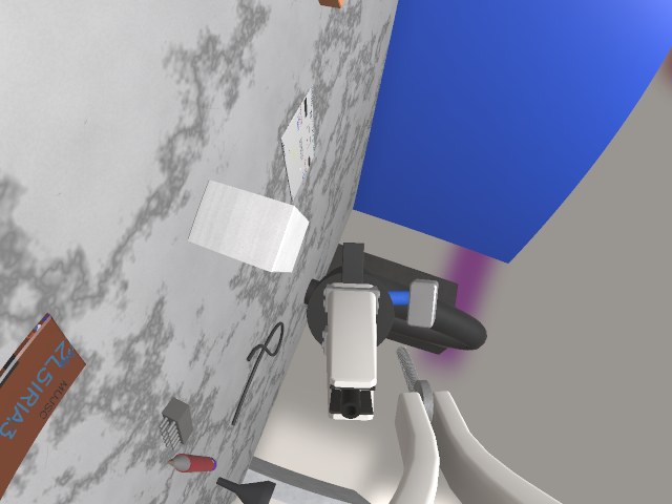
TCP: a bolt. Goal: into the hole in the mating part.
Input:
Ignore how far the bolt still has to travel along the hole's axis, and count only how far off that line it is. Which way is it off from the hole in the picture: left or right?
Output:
Right
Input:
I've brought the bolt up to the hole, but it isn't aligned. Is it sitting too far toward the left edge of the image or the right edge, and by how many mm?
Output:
The right edge, 21 mm
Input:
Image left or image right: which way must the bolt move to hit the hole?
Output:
Image left
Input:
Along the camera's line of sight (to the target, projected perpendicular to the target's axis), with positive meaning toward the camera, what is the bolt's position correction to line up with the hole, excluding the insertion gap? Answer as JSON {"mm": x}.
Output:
{"mm": -24}
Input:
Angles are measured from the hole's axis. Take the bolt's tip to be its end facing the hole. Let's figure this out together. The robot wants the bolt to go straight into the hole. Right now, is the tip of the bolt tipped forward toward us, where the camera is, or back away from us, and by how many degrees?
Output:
Forward toward us, 3 degrees.
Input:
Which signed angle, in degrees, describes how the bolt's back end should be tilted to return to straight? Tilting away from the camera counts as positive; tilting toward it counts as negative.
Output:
-3°
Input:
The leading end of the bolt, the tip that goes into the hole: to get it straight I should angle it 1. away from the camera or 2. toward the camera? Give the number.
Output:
1
